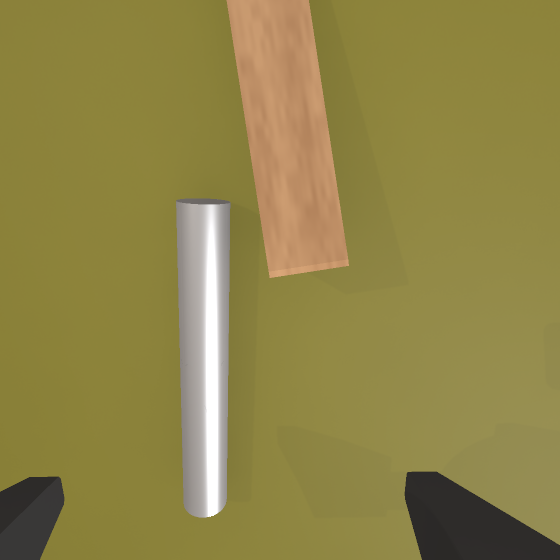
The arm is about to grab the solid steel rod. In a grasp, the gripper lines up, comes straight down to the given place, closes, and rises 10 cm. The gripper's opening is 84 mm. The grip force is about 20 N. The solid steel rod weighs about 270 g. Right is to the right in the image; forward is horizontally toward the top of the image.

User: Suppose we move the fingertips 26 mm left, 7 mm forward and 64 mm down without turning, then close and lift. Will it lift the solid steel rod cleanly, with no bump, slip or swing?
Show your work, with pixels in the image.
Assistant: Open fingertips: (74, 345) and (291, 343)
Their height above the table: 8 mm
Way in: clear.
The fingers overlap it by 10 mm from their tips.
Width at the pads: 18 mm
Once gripped, the pads press on it head-on.
Weight: about 270 g
Center of mass: (204, 367), 9 mm horizontally from the middle of where it's gripped
The pads can hold that.
Answer: Yes.

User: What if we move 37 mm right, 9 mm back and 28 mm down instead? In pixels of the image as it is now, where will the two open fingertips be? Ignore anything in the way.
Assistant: (229, 443) and (493, 440)

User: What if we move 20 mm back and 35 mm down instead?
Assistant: (121, 457) and (369, 453)

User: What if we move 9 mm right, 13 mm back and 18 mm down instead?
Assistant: (130, 478) and (414, 474)
